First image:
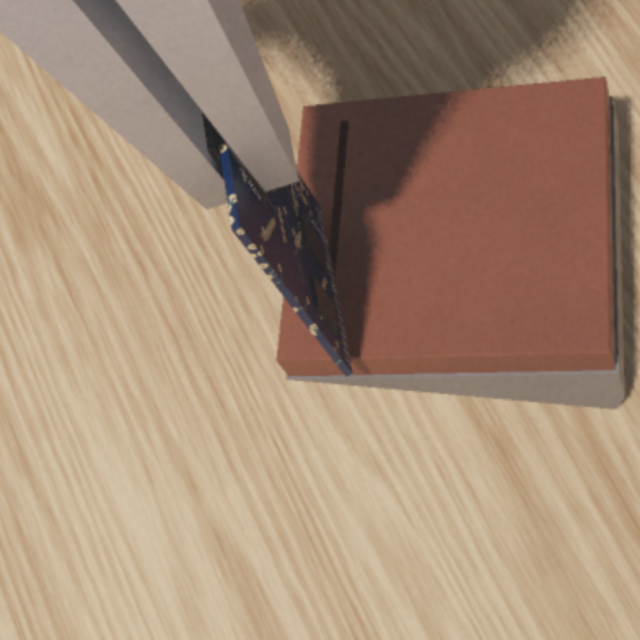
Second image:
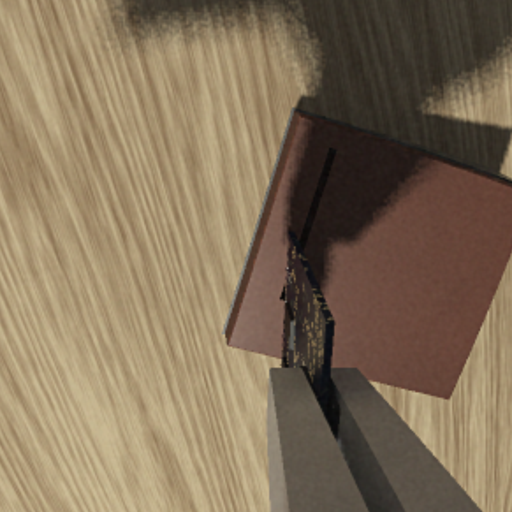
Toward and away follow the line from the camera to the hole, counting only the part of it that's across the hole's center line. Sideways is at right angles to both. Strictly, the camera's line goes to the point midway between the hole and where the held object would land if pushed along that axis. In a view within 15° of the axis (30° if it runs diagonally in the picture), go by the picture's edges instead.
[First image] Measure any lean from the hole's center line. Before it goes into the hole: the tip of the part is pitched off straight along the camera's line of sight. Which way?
Toward the lens
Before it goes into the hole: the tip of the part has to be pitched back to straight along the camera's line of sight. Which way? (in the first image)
Away from the lens
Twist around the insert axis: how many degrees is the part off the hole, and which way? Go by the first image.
15°, counterclockwise
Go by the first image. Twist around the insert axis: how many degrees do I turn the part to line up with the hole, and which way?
15°, clockwise
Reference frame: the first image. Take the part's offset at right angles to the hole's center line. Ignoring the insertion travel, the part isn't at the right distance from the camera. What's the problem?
It's too close to the camera.
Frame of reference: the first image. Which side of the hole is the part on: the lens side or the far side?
the lens side
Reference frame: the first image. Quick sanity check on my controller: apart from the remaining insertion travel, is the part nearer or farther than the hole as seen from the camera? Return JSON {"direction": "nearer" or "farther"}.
{"direction": "nearer"}
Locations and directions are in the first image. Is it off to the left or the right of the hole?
left
